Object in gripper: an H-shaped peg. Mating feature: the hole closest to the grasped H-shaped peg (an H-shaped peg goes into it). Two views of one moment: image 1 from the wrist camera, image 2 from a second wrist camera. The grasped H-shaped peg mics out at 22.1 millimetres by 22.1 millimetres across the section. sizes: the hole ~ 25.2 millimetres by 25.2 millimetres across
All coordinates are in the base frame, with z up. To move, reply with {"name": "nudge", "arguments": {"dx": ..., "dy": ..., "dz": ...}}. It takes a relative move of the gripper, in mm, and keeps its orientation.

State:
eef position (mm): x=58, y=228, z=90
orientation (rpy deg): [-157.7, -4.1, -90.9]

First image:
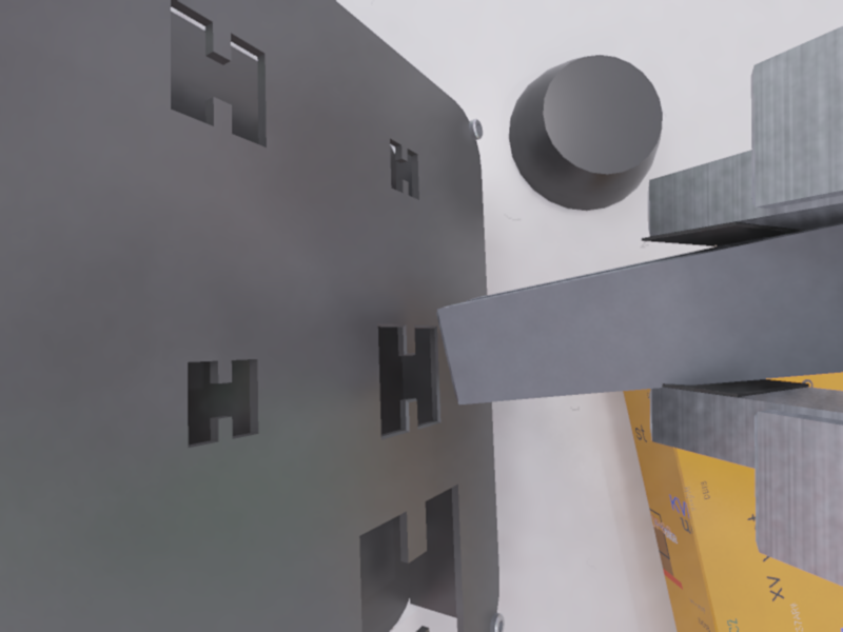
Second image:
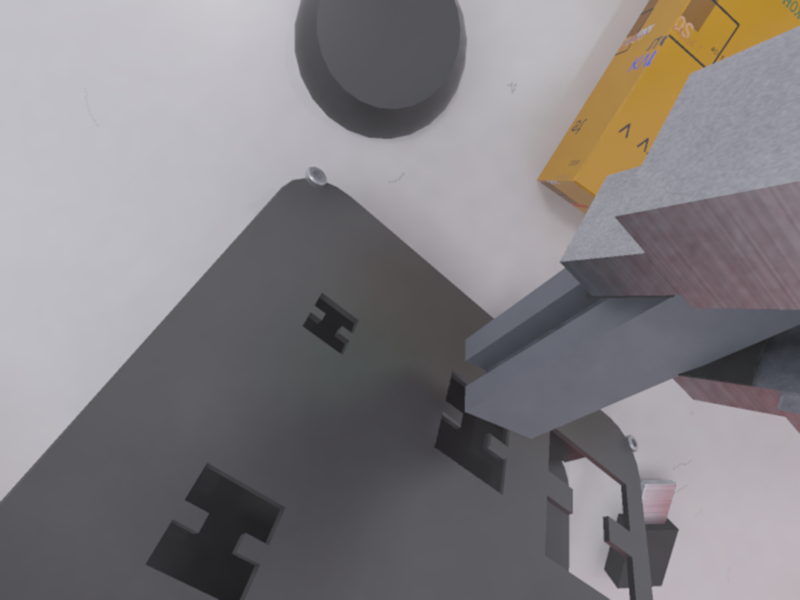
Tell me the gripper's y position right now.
228

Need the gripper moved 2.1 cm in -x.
{"name": "nudge", "arguments": {"dx": -21, "dy": 0, "dz": 0}}

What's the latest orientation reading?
[-157.7, -4.1, -90.9]
